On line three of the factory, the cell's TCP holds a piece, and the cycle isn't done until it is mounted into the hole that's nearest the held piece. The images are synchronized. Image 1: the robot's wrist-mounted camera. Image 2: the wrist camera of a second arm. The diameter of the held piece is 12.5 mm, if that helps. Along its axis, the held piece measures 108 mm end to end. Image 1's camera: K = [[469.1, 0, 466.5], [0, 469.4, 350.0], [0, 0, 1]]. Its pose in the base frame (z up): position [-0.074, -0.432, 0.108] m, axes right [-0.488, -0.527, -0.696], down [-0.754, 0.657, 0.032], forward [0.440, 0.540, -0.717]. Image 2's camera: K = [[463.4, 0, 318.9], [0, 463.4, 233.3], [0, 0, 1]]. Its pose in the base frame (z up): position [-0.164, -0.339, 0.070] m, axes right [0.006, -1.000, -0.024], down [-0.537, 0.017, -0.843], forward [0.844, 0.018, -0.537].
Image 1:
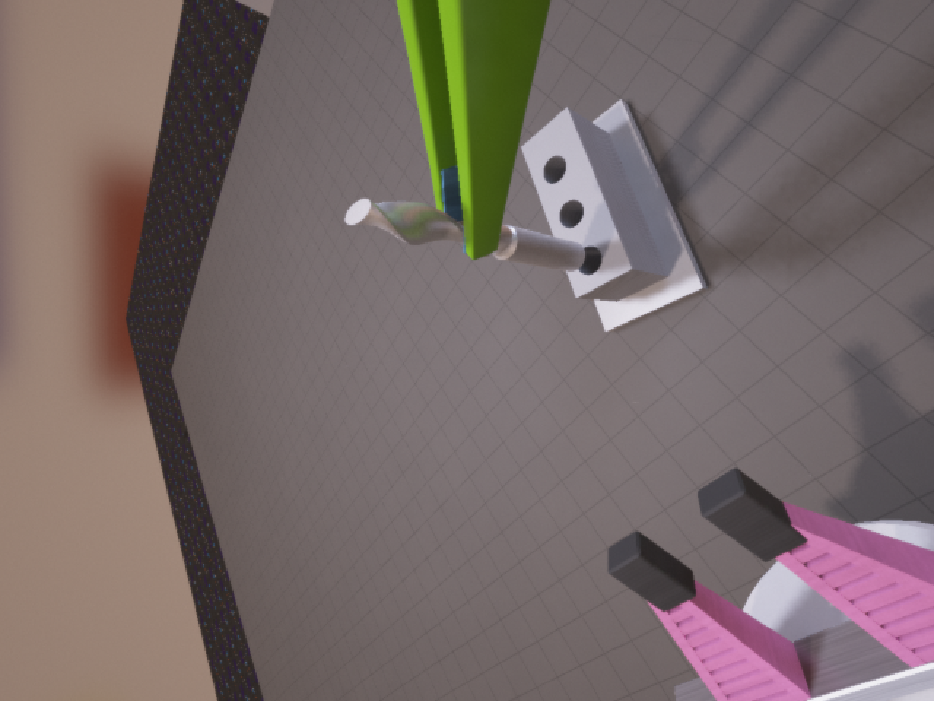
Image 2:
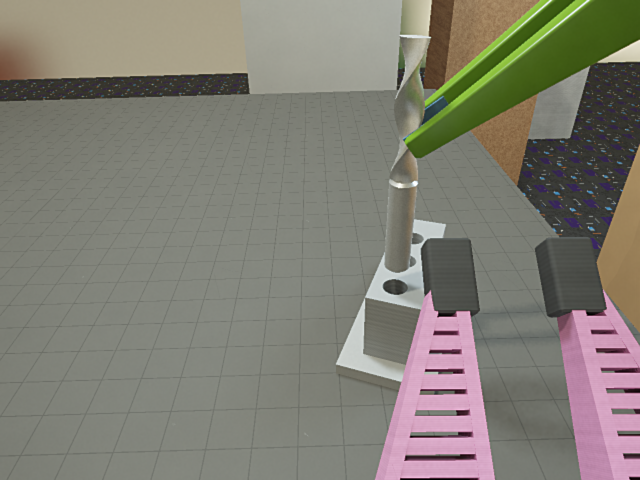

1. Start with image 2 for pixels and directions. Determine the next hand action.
It's lined up and straight, so push it straight in.
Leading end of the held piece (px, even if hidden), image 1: [573, 257]
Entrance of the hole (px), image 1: [589, 260]
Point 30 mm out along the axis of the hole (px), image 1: [551, 252]
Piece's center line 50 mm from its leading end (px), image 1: [498, 241]
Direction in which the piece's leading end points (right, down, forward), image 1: [0.70, -0.03, 0.72]
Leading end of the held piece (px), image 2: [396, 266]
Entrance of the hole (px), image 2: [395, 286]
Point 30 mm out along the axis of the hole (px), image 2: [399, 238]
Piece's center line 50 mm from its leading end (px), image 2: [403, 175]
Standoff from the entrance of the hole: 12.7 mm
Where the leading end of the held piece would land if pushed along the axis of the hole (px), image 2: [395, 286]
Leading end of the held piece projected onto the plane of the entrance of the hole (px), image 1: [588, 260]
